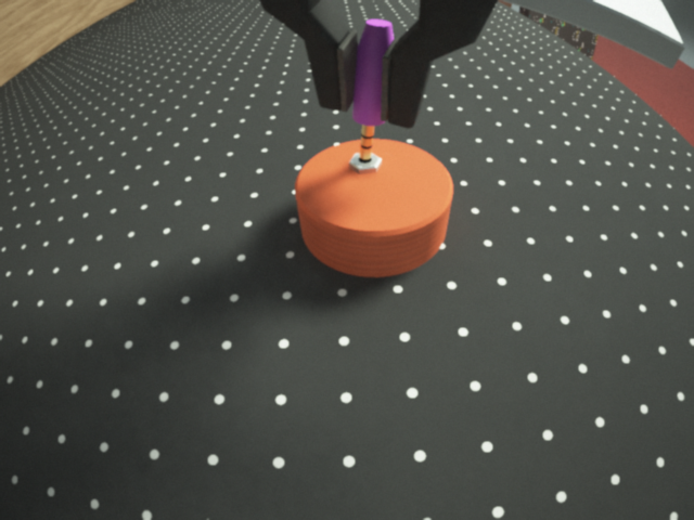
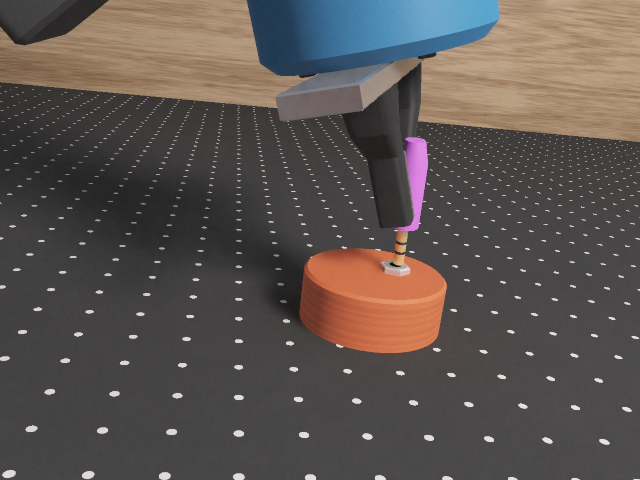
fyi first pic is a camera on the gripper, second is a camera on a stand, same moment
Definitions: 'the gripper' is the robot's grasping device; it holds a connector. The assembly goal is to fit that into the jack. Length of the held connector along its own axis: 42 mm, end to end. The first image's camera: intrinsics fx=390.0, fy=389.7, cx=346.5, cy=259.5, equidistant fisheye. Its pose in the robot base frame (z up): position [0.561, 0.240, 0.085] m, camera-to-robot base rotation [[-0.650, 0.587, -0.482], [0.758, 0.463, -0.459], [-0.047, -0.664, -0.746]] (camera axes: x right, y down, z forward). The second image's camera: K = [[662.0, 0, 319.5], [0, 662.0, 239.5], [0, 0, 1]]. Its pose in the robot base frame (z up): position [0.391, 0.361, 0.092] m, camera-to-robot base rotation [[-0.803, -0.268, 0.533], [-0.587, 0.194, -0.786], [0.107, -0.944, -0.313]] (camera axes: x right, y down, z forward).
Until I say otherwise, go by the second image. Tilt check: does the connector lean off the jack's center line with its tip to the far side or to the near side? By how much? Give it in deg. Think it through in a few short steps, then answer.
If it were straight, the connector would be seen about 71° from end-on
It's seen about 64° from end-on
Its tail end leans 71 - 64 = 7° to the near side, so its tip points to the far side
So: 7° to the far side

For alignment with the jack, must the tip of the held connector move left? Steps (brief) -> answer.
Tip at (398, 264), jack at (395, 264)
Gap along the axis ≈ 0.3 mm
Pushed straight in, it lands at (397, 265)
Its miss has a component of 2.4 px right
Scale that way ≈ 3.07 px/mm
Offset = 2.4 / 3.07 = 0.8 mm
So: Yes

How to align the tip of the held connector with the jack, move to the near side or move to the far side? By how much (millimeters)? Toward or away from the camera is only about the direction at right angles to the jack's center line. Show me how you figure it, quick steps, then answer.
The second image: tip at (398, 264), jack at (395, 264)
The first image: tip at (365, 157), jack at (365, 159)
Let g be the gap along the axis, d the offset away from the second image's camera, and s the offset to the right in the second image
s ≈ 0.8 mm
In the second image it looks 0.3 mm out along the axis: 0.94 g + 0.33 d = 0.3
In the first image it looks 0.0 mm across the axis (right is positive): -0.98 d + 0.21 s = 0.0
Solving: g = 0.3 mm, d = 0.2 mm
So: 0.2 mm to the near side
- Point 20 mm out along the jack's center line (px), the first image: (363, 99)
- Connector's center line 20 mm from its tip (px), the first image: (371, 98)
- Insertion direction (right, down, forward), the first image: [0.05, 0.66, 0.75]
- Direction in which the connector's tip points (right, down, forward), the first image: [-0.06, 0.64, 0.77]
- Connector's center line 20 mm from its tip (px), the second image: (406, 207)
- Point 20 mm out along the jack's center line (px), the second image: (404, 206)
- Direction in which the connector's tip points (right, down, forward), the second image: [-0.08, 0.91, 0.41]
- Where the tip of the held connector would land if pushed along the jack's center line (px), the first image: (365, 158)

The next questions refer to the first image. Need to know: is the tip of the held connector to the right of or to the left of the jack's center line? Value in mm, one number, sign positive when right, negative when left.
0.0
